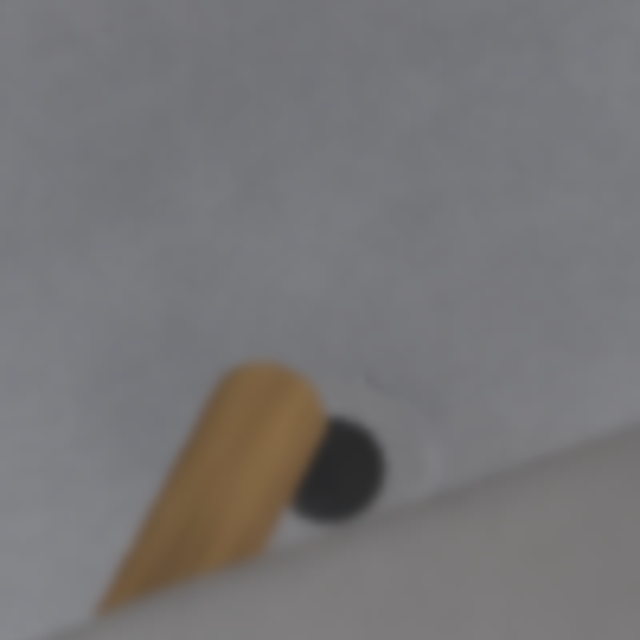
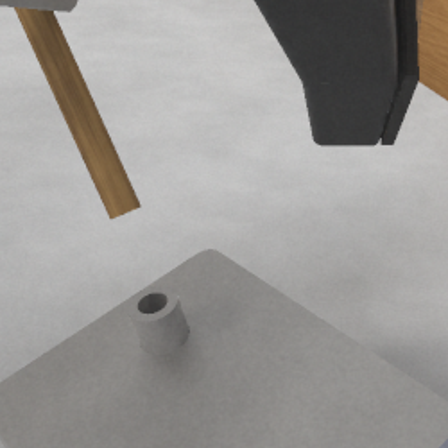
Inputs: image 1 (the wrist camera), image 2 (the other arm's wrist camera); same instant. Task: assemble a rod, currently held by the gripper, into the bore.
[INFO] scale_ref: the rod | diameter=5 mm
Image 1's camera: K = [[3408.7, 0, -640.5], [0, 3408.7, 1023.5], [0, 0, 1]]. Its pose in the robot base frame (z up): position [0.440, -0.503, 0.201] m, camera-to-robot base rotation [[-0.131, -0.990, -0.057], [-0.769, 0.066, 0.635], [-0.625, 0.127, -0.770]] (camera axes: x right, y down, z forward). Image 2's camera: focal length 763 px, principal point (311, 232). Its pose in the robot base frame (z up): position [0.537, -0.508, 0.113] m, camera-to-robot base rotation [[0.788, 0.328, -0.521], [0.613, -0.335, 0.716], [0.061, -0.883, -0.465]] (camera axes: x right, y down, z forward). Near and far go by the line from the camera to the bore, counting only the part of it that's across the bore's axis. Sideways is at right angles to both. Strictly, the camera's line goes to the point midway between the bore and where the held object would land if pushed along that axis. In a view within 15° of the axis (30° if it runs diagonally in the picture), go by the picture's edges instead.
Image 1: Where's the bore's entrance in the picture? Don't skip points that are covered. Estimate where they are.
(330, 470)
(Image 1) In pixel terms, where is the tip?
(267, 411)
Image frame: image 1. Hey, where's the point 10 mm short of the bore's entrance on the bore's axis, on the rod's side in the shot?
(301, 470)
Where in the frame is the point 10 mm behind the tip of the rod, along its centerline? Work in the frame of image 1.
(199, 545)
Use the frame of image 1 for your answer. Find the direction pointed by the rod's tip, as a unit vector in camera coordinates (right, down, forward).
[0.44, -0.66, 0.60]
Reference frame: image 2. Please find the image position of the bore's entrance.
(152, 303)
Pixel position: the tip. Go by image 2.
(125, 213)
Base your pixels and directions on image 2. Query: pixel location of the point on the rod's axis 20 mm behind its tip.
(70, 90)
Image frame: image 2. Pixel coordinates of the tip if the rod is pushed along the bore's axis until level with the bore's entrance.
(161, 309)
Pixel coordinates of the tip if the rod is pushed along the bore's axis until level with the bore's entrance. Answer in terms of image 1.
(330, 418)
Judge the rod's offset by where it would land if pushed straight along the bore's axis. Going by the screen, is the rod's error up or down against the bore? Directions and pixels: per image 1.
The error is up on the screen.
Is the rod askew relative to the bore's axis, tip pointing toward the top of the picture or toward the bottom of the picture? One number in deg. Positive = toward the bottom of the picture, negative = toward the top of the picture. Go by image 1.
-34
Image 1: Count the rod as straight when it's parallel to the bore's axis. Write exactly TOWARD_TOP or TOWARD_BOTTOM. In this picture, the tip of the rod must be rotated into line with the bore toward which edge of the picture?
TOWARD_BOTTOM
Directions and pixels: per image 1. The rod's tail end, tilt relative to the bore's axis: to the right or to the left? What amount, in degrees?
8 deg left
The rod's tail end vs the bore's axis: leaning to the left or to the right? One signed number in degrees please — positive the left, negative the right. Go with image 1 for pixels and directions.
8
